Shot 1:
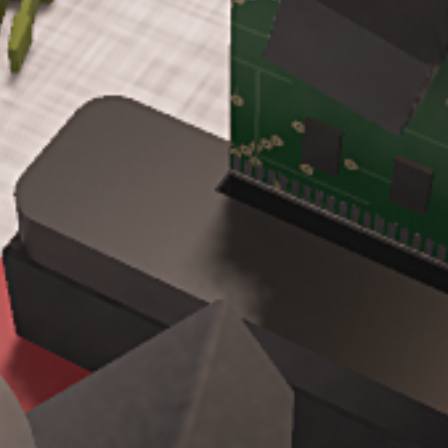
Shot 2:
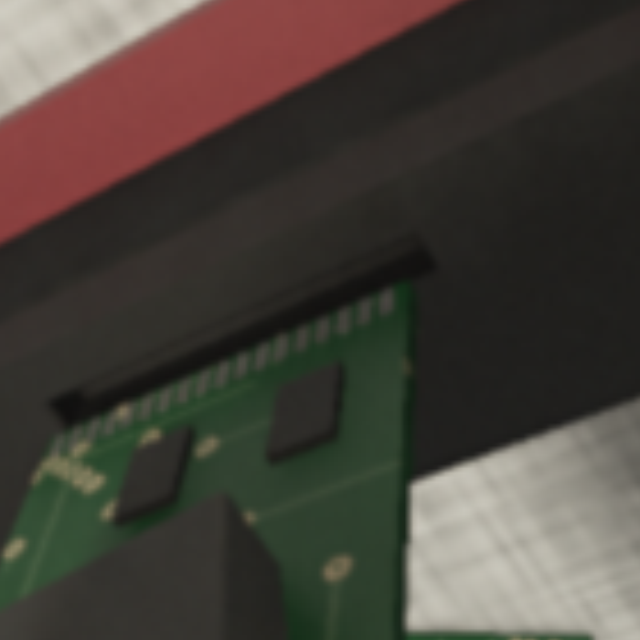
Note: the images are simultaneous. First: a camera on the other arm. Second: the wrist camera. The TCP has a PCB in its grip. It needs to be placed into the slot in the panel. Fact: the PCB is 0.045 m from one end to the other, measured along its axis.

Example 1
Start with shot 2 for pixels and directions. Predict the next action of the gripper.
It's lined up and straight, so guide it straight in.
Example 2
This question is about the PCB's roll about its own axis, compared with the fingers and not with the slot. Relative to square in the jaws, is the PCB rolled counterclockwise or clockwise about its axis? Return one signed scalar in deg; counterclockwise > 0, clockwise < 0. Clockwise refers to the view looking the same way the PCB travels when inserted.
0
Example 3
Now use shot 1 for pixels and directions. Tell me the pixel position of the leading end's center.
(340, 213)
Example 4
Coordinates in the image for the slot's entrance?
(338, 231)
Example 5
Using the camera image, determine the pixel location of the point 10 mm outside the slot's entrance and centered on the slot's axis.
(342, 189)
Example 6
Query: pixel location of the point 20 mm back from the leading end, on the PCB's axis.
(349, 124)
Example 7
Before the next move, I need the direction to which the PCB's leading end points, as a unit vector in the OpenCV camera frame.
[-0.04, 0.64, 0.77]
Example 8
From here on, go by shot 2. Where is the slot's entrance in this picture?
(230, 342)
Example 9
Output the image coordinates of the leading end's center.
(224, 369)
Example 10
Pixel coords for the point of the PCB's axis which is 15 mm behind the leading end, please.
(197, 476)
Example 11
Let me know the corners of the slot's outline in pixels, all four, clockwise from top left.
(47, 404), (414, 236), (437, 272), (70, 434)
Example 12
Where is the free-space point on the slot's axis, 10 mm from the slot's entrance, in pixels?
(214, 405)
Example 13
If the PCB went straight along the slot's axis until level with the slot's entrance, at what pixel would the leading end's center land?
(231, 341)
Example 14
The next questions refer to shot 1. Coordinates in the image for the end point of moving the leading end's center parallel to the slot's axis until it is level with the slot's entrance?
(338, 231)
